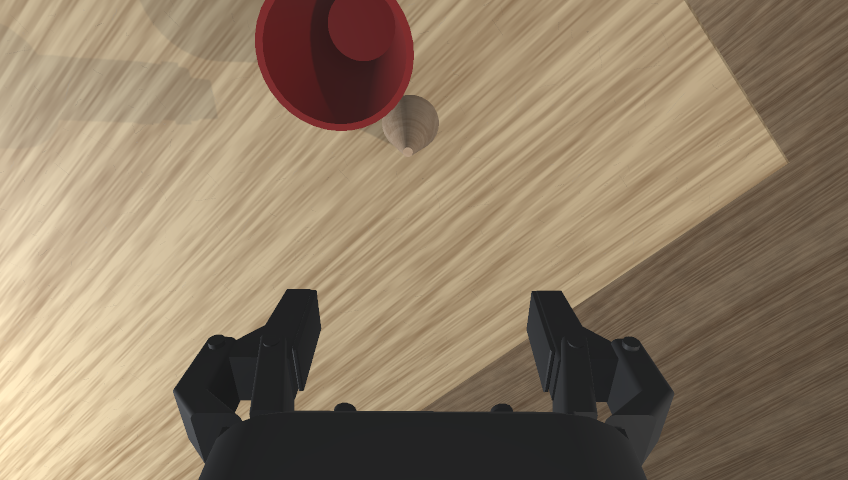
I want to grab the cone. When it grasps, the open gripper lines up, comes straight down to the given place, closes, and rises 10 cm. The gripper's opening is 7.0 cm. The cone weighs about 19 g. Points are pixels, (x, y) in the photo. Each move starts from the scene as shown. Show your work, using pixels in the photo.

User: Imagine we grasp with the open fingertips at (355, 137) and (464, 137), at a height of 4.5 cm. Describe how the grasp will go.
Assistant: Way in: clear.
The fingers overlap it by 1.6 cm from their tips.
Width at the pads: 1.4 cm
Once gripped, the pads press on it about 15° from head-on.
Weight: about 19 g
Center of mass: (409, 131), 0.1 cm horizontally from the middle of where it's gripped
The pads can hold that.
Answer: It's held firmly, and lifts cleanly.

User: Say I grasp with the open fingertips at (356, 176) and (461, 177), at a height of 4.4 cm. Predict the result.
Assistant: Way in: clear.
Between the pads: nothing. They close 0.7 cm to the side of it.
Answer: The fingers miss it, and close on air.

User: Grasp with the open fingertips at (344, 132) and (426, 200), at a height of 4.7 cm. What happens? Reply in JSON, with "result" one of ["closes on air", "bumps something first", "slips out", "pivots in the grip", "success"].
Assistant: Way in: clear.
Between the pads: nothing. They close 0.6 cm to the side of it.
Answer: {"result": "closes on air"}

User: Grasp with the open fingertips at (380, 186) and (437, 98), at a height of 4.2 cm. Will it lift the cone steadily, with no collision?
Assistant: Way in: clear.
The fingers overlap it by 1.9 cm from their tips.
Width at the pads: 1.6 cm
Once gripped, the pads press on it about 15° from head-on.
Weight: about 19 g
Center of mass: (409, 131), 0.0 cm horizontally from the middle of where it's gripped
The pads can hold that.
Answer: Yes
